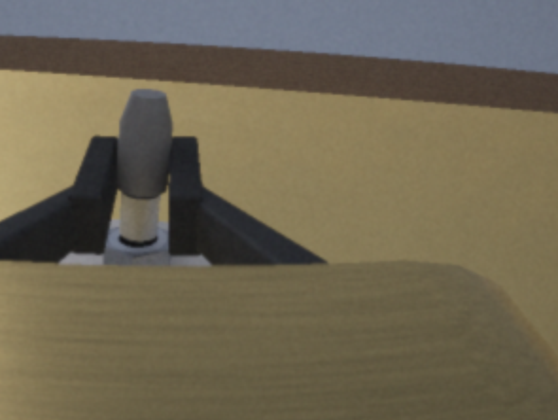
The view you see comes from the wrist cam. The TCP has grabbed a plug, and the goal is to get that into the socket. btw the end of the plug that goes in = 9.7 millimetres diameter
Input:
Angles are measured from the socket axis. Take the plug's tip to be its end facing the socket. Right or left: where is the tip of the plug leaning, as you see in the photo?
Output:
left

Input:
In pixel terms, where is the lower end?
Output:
[138, 236]

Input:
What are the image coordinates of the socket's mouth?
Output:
[138, 238]

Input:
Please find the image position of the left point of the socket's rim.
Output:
[118, 238]

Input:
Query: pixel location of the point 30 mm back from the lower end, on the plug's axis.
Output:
[146, 123]

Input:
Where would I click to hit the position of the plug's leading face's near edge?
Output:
[138, 243]

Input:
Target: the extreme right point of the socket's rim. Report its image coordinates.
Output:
[157, 237]

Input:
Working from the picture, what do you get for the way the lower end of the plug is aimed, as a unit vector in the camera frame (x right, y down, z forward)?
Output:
[-0.09, 0.96, 0.27]

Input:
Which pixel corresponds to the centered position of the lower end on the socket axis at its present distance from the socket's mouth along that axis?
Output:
[138, 236]

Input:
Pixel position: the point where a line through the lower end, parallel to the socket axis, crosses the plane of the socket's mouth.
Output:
[138, 238]
